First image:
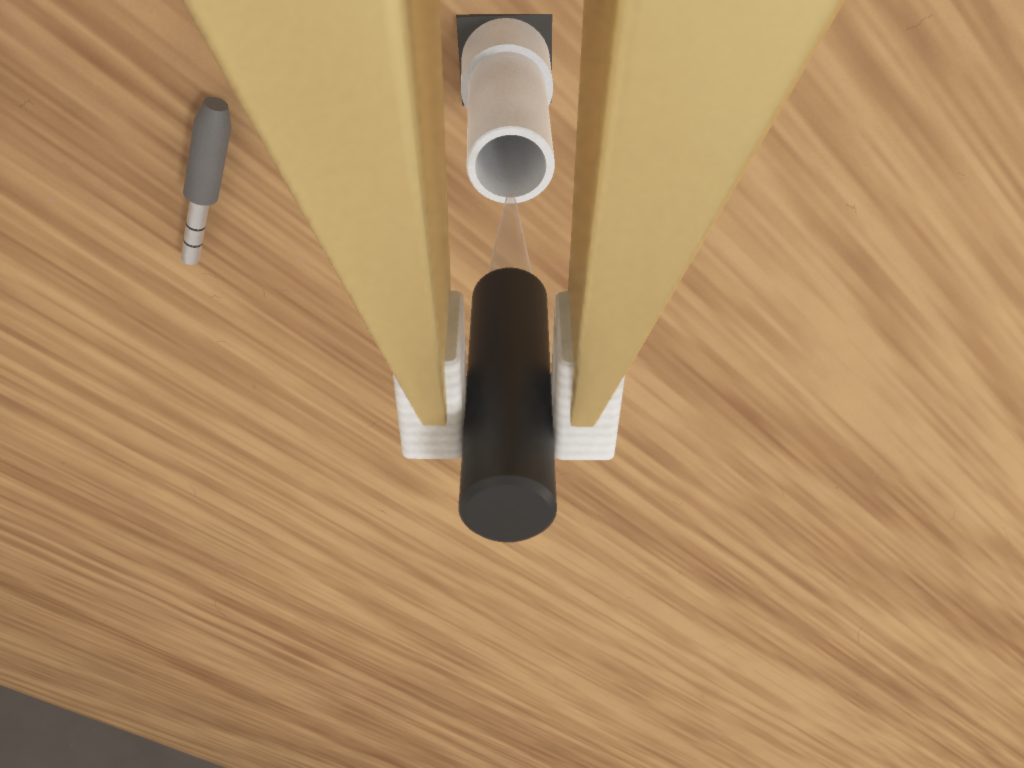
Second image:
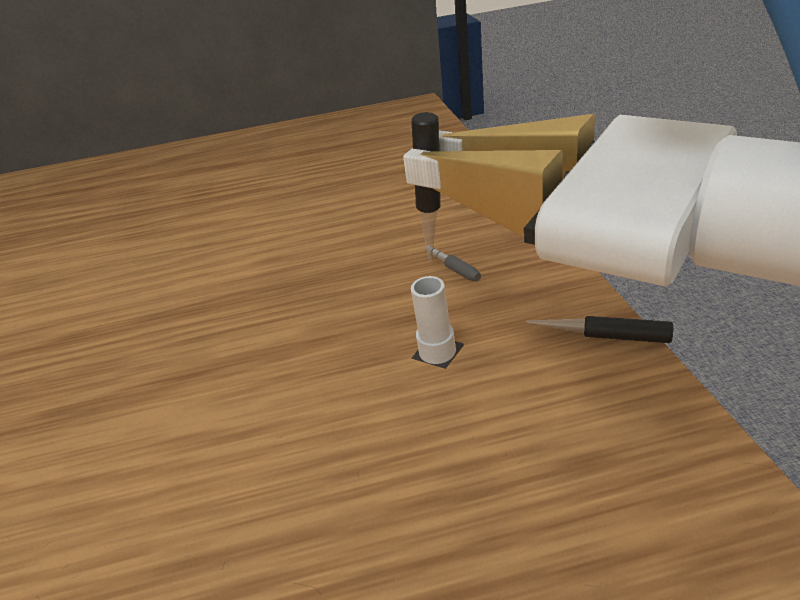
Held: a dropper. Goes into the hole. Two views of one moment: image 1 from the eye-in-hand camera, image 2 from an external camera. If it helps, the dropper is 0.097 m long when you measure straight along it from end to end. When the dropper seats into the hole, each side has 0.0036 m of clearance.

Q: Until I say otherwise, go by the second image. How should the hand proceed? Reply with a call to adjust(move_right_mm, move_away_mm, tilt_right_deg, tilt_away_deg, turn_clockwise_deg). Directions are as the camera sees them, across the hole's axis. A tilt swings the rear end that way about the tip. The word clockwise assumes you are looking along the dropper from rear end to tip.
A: adjust(-4.2, 2.3, -5, 1, 0)
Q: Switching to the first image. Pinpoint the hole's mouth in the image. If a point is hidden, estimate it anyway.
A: (510, 167)
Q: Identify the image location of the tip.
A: (510, 197)
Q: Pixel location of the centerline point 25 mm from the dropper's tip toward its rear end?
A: (510, 255)
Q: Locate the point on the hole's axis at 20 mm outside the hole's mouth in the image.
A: (512, 212)
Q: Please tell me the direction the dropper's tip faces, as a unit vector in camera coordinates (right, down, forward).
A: [0.00, -0.65, 0.76]
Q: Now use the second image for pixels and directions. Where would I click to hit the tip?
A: (430, 261)
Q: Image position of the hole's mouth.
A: (427, 286)
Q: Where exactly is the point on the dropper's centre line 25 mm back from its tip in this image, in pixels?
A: (429, 228)
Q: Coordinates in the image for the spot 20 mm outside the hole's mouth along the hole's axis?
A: (423, 261)
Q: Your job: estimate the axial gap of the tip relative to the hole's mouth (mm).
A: 20.8
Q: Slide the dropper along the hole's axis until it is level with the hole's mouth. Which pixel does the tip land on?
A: (434, 287)
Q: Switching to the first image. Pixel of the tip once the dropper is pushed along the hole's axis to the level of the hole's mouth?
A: (508, 150)
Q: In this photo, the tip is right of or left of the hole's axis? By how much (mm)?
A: 0.4 mm left
